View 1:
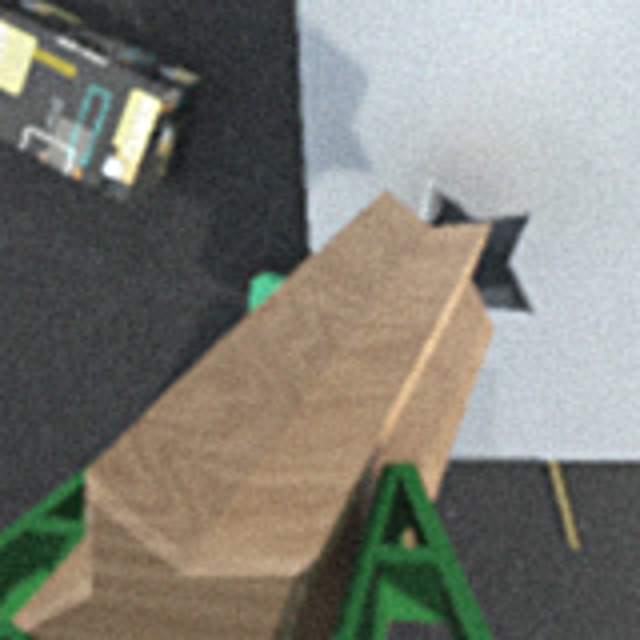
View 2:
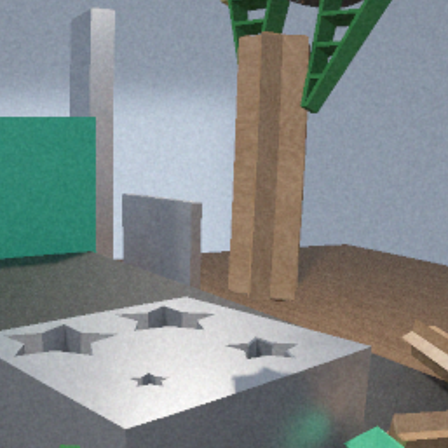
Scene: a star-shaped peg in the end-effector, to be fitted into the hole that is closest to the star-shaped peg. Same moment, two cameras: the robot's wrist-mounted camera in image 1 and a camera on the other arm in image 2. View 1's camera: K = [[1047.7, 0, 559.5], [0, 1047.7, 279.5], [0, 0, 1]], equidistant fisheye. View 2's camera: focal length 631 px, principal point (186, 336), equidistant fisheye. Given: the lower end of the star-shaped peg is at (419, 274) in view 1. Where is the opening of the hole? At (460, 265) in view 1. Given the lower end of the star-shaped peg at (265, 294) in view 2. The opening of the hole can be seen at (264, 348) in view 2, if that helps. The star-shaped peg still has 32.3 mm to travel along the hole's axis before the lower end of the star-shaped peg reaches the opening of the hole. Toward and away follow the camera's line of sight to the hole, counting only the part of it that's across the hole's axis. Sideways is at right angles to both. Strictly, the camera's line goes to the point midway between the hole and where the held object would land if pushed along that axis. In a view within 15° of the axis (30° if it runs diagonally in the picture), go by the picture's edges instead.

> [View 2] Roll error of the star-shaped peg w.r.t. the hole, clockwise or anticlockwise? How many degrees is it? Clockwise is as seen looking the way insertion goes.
0.0°
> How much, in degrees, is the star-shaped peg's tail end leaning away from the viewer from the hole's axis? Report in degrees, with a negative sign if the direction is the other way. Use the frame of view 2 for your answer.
-1.1
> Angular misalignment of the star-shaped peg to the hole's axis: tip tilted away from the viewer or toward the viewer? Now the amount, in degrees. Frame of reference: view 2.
Away, 1.1°
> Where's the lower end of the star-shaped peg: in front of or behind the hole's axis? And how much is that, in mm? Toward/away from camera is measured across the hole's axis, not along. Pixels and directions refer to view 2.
In front, 8.5 mm
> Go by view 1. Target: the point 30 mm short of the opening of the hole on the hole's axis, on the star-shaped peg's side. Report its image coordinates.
(444, 302)
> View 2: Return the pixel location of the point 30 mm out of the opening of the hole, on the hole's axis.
(267, 295)
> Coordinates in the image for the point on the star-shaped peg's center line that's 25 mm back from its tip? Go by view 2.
(268, 247)
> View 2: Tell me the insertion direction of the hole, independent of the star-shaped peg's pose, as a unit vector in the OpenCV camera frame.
[-0.01, 0.96, 0.28]
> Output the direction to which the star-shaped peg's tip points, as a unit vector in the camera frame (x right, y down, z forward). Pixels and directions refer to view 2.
[-0.03, 0.95, 0.30]
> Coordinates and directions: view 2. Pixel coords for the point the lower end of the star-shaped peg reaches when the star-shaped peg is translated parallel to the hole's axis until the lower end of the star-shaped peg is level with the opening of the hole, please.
(262, 352)
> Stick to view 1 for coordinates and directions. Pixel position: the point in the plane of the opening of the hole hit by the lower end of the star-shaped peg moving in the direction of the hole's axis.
(440, 237)
